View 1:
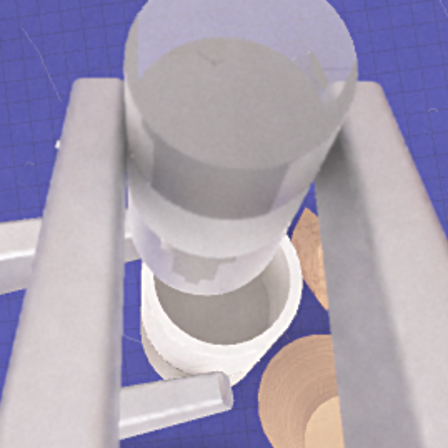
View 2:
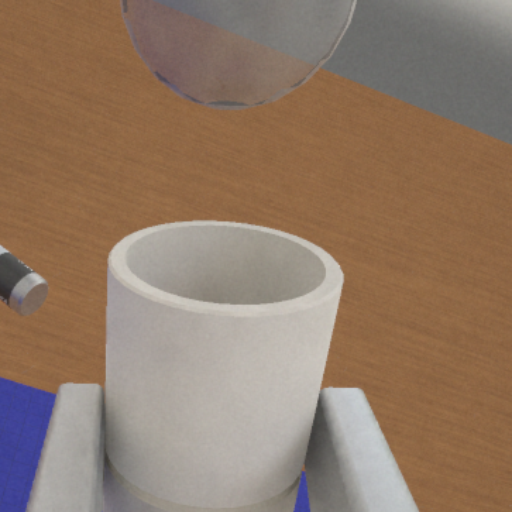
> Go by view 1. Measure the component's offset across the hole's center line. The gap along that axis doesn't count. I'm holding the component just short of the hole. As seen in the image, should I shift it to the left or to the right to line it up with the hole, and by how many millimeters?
To the right, 5.4 mm

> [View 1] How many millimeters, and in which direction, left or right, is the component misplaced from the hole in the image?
5.4 mm, left

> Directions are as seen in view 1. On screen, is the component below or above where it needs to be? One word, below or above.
above
